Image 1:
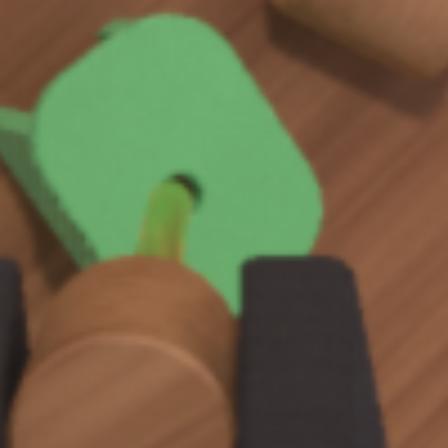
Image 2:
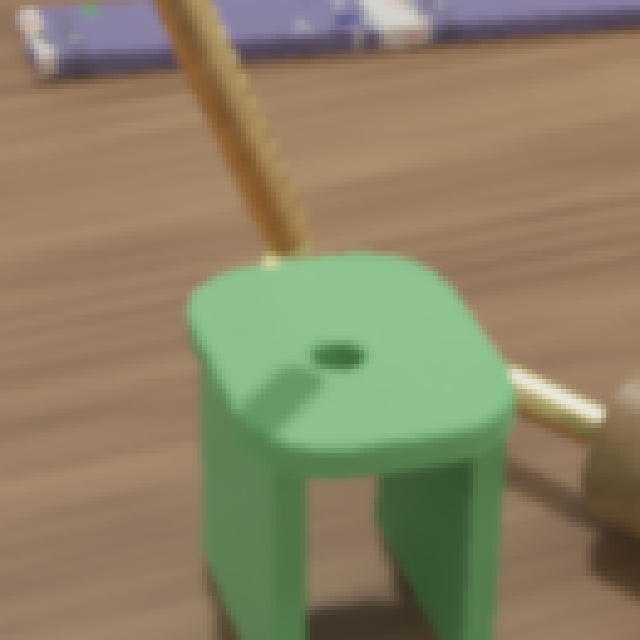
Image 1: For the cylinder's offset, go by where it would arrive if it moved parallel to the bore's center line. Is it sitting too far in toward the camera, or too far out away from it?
Too far in toward the camera
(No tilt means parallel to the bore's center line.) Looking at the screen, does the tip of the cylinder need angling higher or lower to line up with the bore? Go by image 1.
Lower
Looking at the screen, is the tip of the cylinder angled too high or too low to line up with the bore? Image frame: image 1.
Too high
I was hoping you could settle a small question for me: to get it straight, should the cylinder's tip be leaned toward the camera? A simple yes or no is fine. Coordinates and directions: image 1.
Yes
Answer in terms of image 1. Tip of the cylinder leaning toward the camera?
No
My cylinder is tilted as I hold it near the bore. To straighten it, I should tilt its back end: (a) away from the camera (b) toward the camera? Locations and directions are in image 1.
a
